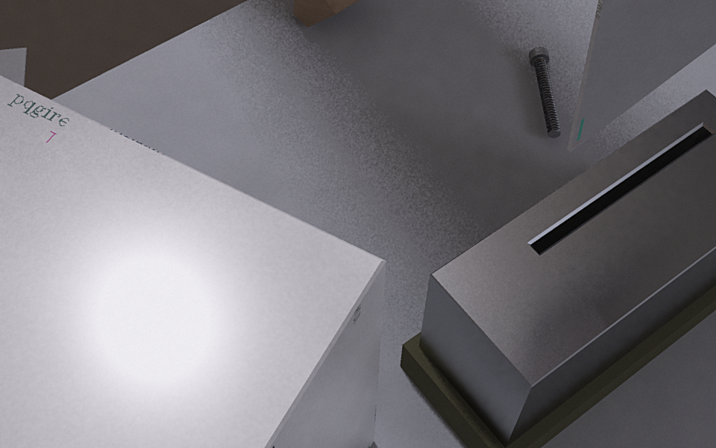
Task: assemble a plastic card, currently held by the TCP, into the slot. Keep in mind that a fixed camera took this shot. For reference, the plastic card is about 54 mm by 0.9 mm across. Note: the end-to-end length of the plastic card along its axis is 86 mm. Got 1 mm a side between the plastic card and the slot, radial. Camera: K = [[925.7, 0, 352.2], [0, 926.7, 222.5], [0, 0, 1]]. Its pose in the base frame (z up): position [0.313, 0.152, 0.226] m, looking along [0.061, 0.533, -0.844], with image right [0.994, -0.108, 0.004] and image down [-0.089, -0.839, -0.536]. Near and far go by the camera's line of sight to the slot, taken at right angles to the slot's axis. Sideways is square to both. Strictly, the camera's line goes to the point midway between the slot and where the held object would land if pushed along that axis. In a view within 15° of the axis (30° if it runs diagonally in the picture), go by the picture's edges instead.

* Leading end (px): (670, 75)

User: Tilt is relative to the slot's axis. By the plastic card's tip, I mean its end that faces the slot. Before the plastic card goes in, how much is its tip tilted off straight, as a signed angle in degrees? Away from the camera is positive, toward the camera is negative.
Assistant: +6.8°

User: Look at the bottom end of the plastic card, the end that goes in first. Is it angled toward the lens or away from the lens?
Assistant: away

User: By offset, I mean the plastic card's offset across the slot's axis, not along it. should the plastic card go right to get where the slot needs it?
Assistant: yes

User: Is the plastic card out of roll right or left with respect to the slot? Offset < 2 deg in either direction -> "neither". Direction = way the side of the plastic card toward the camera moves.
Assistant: neither

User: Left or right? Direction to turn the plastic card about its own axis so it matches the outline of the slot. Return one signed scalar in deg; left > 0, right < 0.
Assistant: +0.4

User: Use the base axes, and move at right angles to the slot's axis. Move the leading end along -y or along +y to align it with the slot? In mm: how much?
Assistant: 0.7 mm -y
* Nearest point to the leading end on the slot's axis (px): (673, 78)

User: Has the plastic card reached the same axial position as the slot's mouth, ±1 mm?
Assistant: No
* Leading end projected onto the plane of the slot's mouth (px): (623, 183)

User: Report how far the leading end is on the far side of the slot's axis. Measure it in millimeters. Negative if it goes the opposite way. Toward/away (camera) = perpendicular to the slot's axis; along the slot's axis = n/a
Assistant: +0.4
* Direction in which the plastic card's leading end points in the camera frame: [0.09, 0.46, 0.88]

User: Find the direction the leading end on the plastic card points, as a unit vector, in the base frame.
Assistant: [0.10, 0.07, -0.99]
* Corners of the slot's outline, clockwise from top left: (530, 243), (703, 124), (712, 132), (539, 252)

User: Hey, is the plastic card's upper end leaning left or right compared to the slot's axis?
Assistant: Left

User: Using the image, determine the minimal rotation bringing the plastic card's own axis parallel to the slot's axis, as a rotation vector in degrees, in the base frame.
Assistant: [-4, 6, 0]

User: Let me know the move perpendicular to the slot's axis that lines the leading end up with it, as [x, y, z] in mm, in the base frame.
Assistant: [0.3, -0.7, 0.0]
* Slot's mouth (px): (625, 185)
